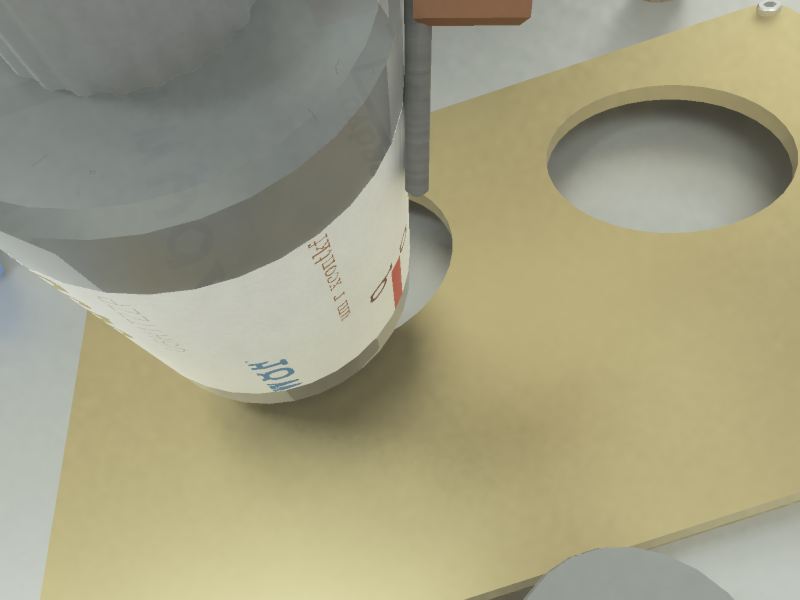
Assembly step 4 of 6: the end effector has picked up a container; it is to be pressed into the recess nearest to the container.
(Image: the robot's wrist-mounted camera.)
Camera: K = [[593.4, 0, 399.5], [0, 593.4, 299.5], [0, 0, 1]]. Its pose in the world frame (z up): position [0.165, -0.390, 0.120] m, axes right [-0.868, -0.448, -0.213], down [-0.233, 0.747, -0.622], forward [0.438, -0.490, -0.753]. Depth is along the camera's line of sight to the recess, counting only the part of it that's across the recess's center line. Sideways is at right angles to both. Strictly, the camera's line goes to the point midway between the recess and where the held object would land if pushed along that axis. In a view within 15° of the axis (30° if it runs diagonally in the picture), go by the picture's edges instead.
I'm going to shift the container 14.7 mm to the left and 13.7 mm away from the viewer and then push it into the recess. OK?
No. That move goes the wrong way. Tilt the container's top 2.1° to the left and 20.4° away from the viewer, pivoting on its leading end. Move the container 14.7 mm to the right and 13.7 mm away from the viewer. Then push it straight in.

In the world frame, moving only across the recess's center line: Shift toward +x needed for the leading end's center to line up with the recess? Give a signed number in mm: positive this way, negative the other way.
1.4

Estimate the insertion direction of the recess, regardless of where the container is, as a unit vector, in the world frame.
[0.00, 0.00, -1.00]

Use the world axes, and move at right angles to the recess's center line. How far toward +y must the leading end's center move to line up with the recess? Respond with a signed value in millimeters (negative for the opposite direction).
-20.0

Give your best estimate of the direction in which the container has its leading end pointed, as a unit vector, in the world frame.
[0.29, -0.19, -0.94]

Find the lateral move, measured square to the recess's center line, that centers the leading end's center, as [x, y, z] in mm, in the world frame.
[1.4, -20.0, 0.0]

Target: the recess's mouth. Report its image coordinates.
[339, 257]

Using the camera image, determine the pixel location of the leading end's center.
[279, 275]

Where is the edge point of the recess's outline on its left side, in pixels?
[234, 307]

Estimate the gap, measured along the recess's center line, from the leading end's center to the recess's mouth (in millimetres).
15.7 mm

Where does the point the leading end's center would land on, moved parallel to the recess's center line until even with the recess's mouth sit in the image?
[303, 318]

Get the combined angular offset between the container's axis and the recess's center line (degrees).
20.5°
